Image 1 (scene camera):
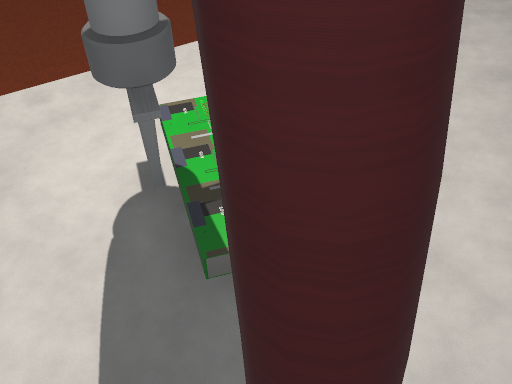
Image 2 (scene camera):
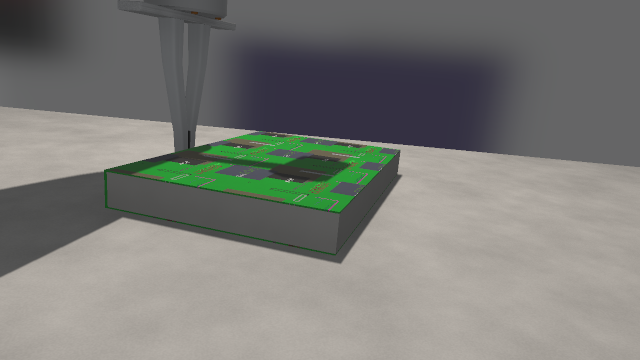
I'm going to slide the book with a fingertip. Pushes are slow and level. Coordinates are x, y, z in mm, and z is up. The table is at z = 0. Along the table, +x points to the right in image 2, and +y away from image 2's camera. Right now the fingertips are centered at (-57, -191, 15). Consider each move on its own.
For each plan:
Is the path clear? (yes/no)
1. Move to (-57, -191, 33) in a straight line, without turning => yes
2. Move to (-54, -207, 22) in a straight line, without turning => yes
